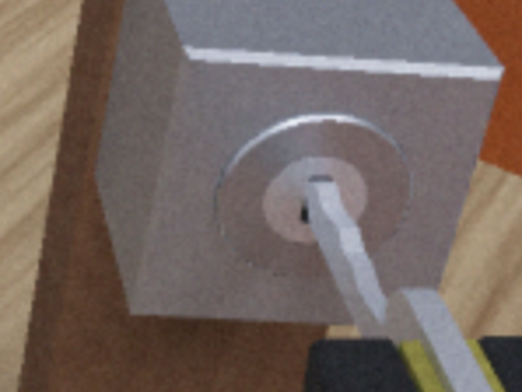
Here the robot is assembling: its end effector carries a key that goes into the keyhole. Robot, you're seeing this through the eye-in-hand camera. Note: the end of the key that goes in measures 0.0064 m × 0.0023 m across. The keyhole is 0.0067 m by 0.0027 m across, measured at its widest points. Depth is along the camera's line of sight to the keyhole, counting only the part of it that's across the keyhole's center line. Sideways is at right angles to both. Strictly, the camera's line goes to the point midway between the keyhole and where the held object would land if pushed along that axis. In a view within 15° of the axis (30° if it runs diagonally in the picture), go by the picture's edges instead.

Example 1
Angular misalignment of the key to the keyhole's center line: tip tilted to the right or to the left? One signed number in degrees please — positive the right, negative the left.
0.0
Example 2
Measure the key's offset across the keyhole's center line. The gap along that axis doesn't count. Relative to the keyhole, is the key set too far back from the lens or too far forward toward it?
Too far forward toward the lens, 2 mm.
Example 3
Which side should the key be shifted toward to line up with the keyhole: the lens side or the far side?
the far side
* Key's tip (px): [315, 186]
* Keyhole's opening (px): [314, 200]
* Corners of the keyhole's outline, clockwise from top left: [309, 176], [331, 177], [320, 223], [298, 222]
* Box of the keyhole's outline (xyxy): [298, 176, 331, 223]
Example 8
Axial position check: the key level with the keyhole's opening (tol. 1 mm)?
Yes
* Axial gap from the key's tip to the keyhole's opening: 0 mm
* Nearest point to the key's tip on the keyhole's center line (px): [315, 200]
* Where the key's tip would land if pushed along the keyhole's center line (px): [315, 186]
